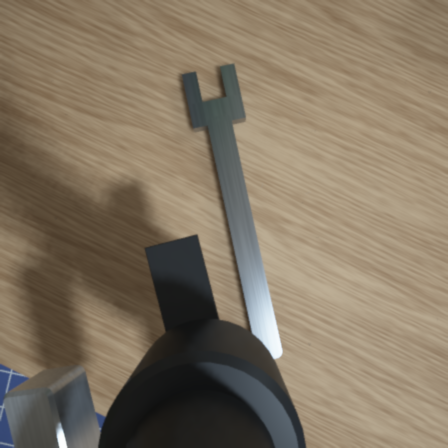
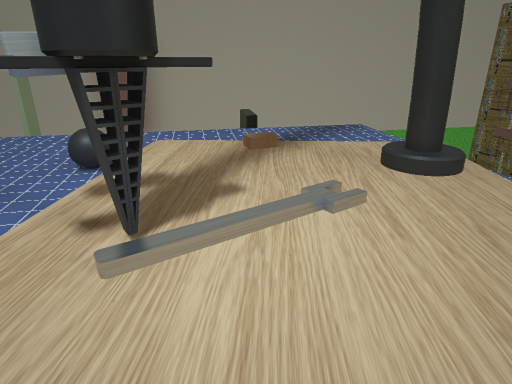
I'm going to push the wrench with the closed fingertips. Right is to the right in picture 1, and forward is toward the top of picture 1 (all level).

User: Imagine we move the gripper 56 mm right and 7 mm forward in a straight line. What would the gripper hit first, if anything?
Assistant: The wrench
